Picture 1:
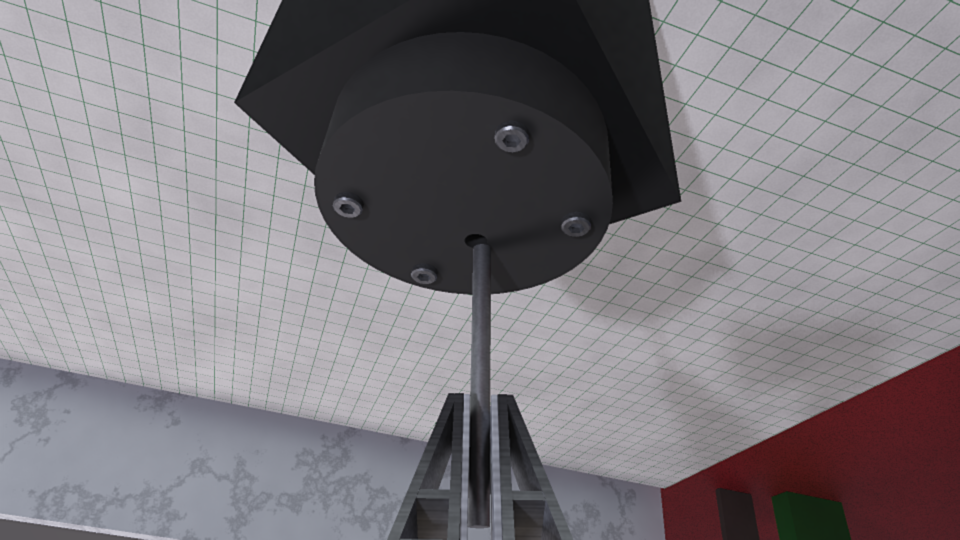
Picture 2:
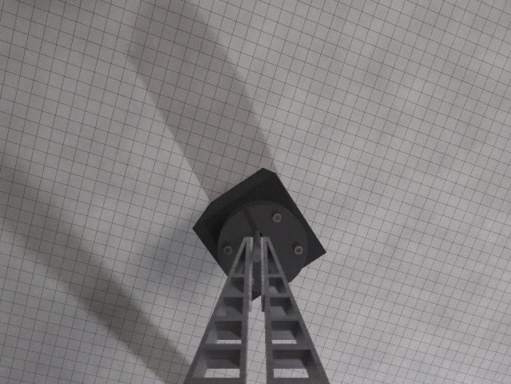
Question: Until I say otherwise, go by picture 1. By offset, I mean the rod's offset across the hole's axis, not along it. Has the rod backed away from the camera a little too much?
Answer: Yes
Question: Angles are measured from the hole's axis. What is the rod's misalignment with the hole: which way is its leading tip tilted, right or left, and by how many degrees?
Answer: Left, 4 degrees
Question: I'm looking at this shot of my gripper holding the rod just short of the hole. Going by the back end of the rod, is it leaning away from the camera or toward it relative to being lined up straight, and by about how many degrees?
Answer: Away from the camera, 8°
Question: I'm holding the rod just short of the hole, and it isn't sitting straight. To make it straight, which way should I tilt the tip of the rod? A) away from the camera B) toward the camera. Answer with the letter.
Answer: A
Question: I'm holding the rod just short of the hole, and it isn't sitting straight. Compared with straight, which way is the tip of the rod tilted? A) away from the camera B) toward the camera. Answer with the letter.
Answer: B
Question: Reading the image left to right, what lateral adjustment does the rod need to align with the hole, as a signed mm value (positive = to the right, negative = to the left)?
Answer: -2 mm
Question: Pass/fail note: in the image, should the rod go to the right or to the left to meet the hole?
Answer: To the left
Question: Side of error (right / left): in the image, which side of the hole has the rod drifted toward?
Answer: Right
